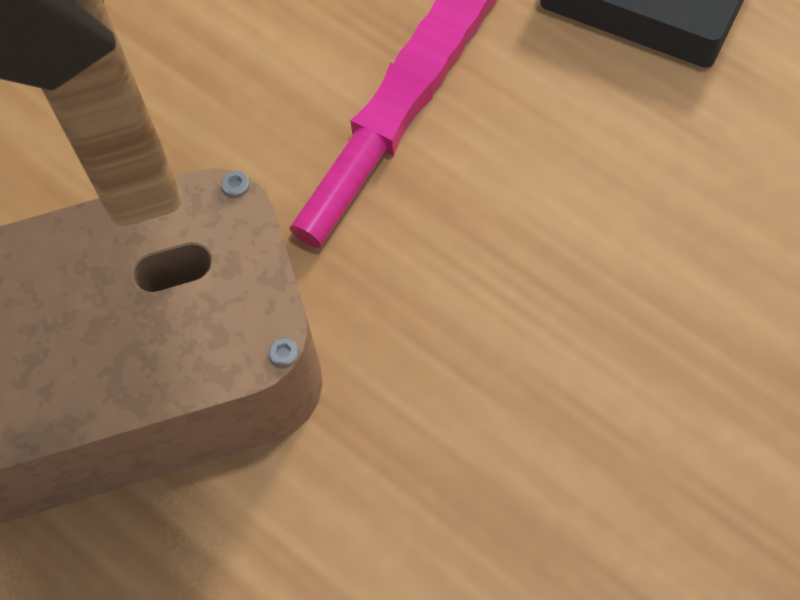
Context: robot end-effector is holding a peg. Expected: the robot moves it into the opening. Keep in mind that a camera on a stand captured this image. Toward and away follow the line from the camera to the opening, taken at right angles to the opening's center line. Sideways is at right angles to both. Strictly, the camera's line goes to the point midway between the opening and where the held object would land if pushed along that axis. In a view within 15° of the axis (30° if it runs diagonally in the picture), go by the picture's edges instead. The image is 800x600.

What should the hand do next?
It's lined up and straight, so slide it straight in.

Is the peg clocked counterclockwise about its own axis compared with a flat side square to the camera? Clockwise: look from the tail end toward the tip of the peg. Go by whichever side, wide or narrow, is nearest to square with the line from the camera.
No

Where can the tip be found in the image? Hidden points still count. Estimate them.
[145, 204]

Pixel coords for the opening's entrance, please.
[171, 267]

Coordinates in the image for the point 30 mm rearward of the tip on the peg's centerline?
[98, 103]

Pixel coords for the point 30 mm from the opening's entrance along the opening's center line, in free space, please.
[132, 184]

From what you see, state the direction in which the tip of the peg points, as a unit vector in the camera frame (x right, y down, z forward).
[0.05, 0.41, 0.91]

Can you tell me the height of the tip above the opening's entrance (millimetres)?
23.1 mm

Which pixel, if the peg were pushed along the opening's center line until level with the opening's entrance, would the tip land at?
[174, 266]

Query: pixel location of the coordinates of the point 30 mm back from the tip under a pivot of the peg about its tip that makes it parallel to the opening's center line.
[98, 103]
